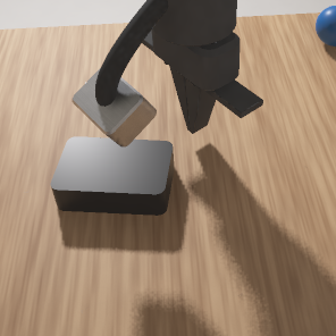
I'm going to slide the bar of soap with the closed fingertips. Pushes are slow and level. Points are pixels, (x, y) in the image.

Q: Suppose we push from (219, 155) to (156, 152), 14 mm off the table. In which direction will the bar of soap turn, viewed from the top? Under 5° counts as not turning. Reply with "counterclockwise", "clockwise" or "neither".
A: counterclockwise
